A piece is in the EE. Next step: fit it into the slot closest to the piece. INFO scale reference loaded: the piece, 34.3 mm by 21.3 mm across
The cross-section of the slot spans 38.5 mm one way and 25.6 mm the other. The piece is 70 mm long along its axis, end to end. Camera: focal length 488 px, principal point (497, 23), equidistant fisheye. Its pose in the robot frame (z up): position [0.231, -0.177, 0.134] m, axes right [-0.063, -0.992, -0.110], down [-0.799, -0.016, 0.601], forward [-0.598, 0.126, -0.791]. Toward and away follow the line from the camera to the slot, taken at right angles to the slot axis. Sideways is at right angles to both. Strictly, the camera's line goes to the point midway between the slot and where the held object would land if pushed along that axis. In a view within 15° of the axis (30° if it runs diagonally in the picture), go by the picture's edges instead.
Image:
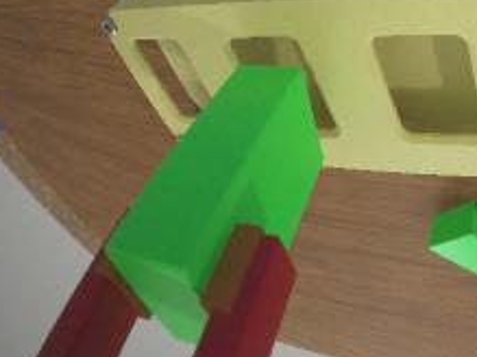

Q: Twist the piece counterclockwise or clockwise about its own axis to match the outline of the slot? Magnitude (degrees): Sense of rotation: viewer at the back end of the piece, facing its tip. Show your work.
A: Across its tip, its midline runs from (253, 112) to (312, 115)
Matched to the slot, that would run from (254, 115) to (311, 113)
So it's rolled about 6° clockwise
So: counterclockwise, 6°
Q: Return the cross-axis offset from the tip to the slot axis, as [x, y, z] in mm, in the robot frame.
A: [3.7, 1.6, 0.0]
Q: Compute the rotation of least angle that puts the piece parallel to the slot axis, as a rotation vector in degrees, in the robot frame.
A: [-7, -11, 0]
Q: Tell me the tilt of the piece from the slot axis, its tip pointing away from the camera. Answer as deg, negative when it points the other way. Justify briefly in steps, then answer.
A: If it were straight, the piece would be seen about 57° from end-on
It's seen about 44° from end-on
Its back end leans 57 - 44 = 13° toward the camera, so its tip points away from the camera
So: 13
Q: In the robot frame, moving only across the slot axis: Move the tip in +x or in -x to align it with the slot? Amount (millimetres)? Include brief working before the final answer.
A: Move right ≈ -3.6 mm, along [-0.65, -0.76, 0.00]
Move away from the camera ≈ -1.8 mm, along [-0.76, 0.65, 0.00]
x: -3.6 × -0.65 + -1.8 × -0.76 = 3.7 mm
So: +x, 3.7 mm
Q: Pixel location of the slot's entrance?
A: (281, 90)
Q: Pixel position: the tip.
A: (281, 114)
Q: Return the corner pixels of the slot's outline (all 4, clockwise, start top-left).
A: (223, 40), (293, 40), (338, 135), (273, 130)
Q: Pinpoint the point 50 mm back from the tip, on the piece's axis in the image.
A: (211, 242)
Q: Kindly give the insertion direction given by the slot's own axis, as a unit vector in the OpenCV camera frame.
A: [0.11, -0.60, 0.79]
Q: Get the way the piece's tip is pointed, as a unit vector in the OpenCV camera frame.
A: [0.00, -0.44, 0.90]
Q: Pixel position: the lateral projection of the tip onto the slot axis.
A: (273, 105)
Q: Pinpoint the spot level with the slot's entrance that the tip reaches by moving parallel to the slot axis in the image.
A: (290, 99)
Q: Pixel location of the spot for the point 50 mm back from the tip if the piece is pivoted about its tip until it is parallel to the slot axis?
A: (209, 260)
